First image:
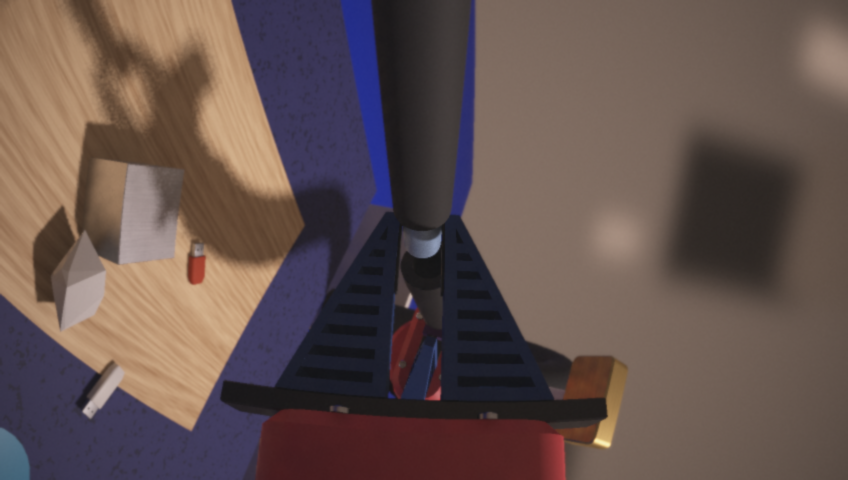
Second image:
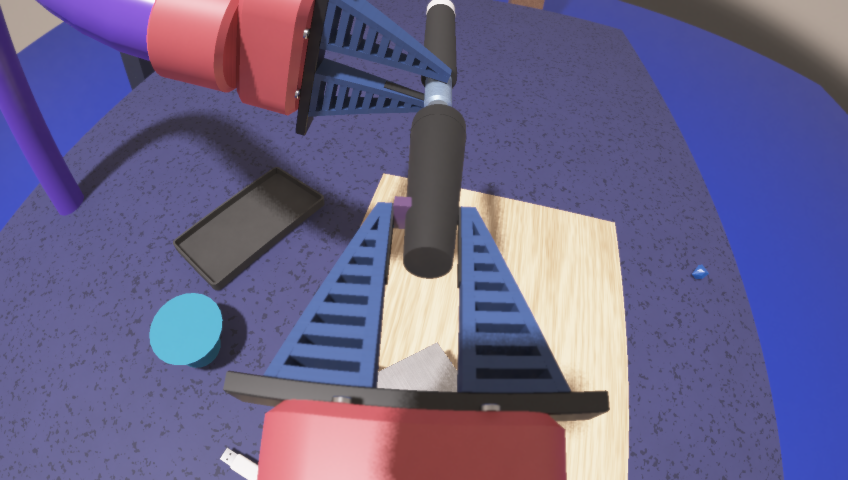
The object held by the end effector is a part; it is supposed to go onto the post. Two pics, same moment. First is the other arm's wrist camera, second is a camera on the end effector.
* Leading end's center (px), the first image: (429, 263)
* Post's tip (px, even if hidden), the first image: (422, 243)
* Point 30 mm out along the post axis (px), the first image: (422, 277)
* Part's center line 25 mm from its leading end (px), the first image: (435, 291)
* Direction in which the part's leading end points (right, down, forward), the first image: [-0.12, -0.53, -0.84]
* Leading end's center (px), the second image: (438, 127)
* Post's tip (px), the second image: (437, 108)
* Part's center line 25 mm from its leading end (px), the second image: (436, 162)
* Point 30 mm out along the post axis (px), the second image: (436, 153)
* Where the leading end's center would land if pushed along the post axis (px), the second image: (439, 104)
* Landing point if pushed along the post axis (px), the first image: (429, 244)

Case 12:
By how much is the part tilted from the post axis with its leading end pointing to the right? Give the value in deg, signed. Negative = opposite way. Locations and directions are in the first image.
-6.7

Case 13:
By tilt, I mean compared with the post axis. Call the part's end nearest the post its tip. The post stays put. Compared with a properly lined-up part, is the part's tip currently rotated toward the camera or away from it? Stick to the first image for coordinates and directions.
The tip is rotated 4.0° away from the camera.

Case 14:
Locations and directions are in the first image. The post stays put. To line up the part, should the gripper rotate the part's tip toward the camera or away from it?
Rotate the tip 4.0° toward the camera.

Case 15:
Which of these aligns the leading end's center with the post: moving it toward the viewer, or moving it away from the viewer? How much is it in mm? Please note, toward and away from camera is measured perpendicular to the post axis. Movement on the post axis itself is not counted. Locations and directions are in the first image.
0.2 mm away
